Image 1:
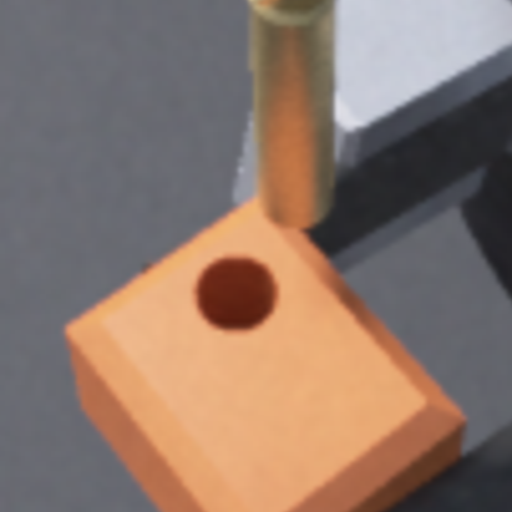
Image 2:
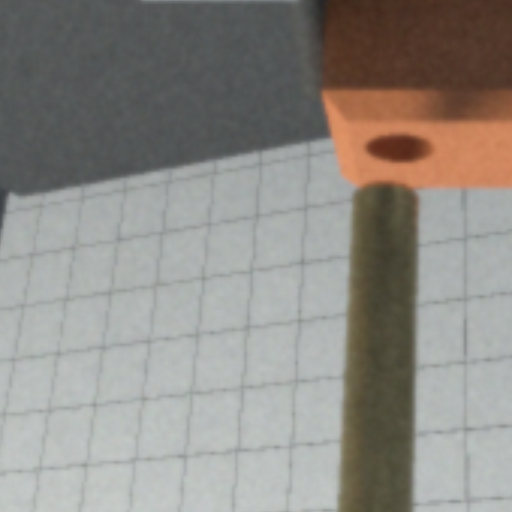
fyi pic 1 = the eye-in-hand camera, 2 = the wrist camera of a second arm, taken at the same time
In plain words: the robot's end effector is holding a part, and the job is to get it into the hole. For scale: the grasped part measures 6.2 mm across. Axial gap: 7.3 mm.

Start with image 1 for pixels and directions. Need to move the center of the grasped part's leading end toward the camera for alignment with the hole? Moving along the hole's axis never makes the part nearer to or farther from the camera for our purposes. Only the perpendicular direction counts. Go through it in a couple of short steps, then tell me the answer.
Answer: Image 1: leading end at (294, 198), hole at (236, 293)
Image 2: leading end at (386, 190), hole at (400, 148)
Let g be the gap along the axis, d the offset away from image 1's camera, and s the offset to the right in image 1
s ≈ 5.0 mm
In image 1 it looks 7.3 mm out along the axis: 0.44 g + 0.9 d - 0.03 s = 7.3
In image 2 it looks 3.9 mm out along the axis: 0.91 g - 0.22 d - 0.34 s = 3.9
Solving: g = 7.3 mm, d = 4.7 mm
=> Yes
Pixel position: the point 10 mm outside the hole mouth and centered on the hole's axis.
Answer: (233, 236)
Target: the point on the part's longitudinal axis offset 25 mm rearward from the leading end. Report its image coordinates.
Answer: (294, 26)
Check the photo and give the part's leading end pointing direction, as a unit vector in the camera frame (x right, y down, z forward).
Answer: [0.02, 0.61, 0.79]
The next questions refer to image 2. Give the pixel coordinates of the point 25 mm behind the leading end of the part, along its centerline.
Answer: (376, 476)
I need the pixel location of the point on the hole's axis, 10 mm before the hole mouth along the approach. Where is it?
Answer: (397, 244)
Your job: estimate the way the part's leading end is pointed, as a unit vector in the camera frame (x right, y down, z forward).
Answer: [0.00, -0.87, 0.49]
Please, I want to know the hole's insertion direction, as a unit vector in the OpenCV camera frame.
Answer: [0.00, -0.87, 0.49]
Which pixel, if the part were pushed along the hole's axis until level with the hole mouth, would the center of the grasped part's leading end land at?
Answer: (388, 119)
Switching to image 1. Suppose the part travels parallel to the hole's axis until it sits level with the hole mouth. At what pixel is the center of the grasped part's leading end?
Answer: (295, 240)
